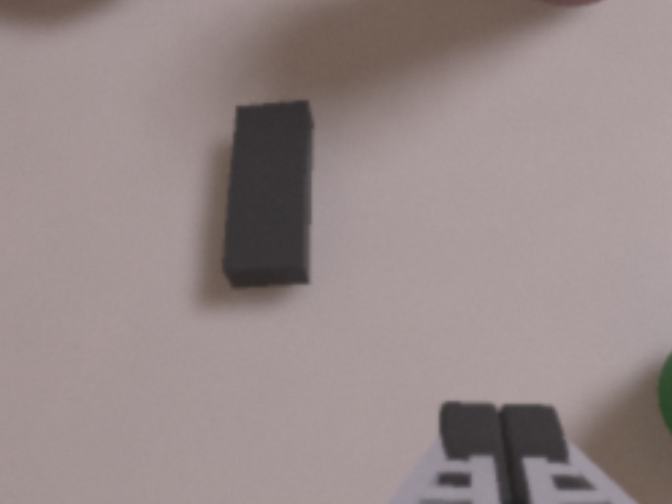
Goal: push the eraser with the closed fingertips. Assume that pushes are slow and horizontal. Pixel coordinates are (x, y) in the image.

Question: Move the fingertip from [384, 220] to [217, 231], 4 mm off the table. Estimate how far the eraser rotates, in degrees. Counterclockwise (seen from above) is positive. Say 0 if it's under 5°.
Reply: -60
